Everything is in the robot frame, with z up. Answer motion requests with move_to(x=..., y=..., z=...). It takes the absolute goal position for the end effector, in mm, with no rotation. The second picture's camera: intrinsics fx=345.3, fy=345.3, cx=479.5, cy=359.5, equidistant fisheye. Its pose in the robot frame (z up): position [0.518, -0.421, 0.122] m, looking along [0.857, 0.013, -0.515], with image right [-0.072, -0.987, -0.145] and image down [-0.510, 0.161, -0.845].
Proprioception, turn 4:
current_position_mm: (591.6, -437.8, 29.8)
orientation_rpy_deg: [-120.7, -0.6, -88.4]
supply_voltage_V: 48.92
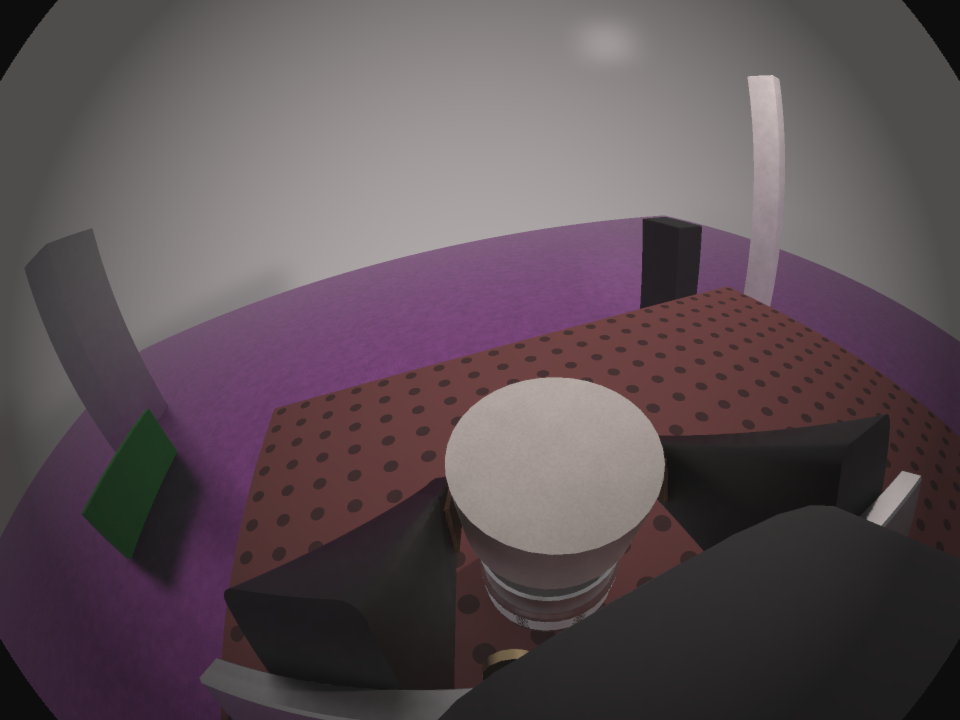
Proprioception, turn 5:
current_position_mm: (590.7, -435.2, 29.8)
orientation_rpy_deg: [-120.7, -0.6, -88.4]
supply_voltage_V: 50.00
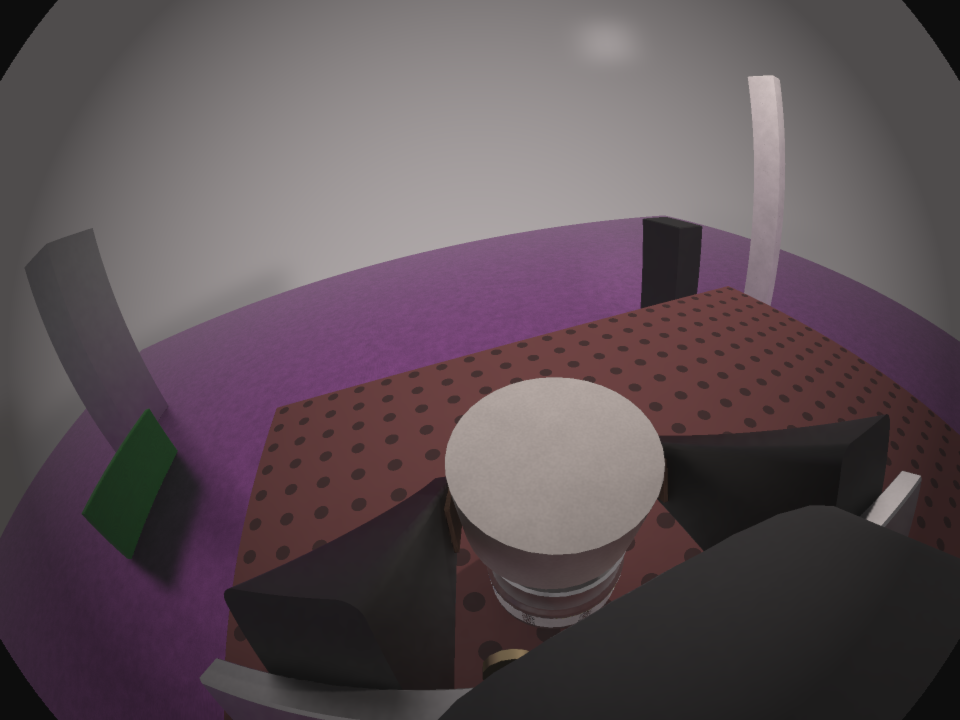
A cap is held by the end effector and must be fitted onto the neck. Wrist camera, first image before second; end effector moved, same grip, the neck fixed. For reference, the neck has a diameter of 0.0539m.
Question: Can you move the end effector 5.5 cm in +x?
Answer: move_to(x=645.7, y=-435.2, z=29.8)
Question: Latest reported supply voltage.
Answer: 50.00 V
